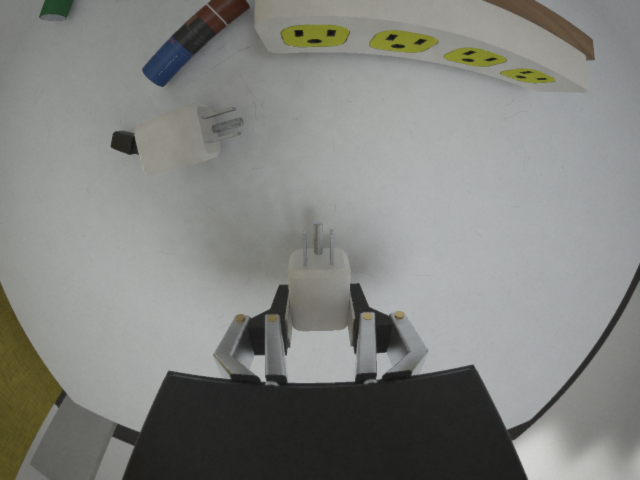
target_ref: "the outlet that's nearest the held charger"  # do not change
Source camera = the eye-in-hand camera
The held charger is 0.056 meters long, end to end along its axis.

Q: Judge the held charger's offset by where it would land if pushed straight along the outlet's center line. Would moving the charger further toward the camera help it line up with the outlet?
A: Yes
